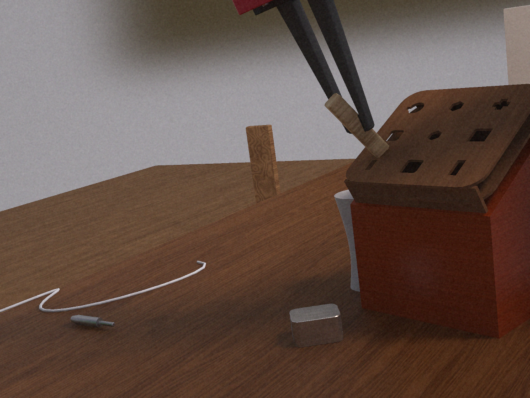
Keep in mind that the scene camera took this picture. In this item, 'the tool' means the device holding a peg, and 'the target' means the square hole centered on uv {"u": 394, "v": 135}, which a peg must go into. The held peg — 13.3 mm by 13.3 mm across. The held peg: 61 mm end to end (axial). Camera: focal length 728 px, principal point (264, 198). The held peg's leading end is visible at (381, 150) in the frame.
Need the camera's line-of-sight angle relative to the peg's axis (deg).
63°

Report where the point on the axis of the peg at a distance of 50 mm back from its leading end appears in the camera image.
(341, 109)

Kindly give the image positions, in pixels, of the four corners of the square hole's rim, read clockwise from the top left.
(391, 130), (405, 130), (396, 140), (383, 141)

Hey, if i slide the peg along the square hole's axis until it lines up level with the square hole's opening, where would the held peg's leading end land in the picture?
(382, 152)

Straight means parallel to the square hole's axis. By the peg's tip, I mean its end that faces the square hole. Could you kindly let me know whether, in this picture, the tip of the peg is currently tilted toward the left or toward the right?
The tip is tilted toward the right.

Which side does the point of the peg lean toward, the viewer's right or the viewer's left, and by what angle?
The viewer's right, 15°

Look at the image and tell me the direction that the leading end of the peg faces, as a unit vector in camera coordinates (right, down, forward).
[0.69, 0.61, 0.38]

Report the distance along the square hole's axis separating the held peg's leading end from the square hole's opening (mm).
2.0 mm

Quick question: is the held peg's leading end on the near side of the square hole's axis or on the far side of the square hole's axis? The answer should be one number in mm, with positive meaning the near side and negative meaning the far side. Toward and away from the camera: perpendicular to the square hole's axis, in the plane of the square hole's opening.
+16.7

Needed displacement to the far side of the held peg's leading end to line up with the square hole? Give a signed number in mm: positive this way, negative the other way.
+16.7

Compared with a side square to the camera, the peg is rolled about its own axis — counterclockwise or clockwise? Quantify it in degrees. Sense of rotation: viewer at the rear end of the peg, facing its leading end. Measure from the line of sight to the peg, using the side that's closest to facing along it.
Hard to tell from this view: somewhere between 18° clockwise and 10° counterclockwise. A closer look or another angle would help.

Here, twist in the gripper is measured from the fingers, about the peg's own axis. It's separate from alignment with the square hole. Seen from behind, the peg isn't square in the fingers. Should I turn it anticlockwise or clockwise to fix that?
anticlockwise

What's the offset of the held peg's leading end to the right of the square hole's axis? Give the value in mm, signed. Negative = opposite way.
-14.5

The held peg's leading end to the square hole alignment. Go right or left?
right

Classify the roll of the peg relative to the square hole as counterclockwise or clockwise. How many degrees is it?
Hard to tell from this view: probably between 35° clockwise and 7° clockwise. I'd look again from closer, or from another side.
